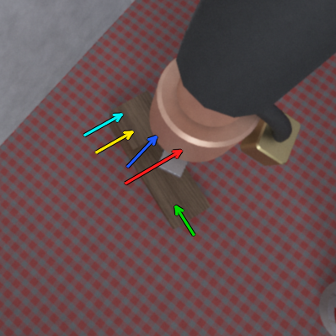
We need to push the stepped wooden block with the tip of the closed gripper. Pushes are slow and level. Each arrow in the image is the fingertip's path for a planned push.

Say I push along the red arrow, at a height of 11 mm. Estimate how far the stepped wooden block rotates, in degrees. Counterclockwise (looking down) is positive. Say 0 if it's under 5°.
32
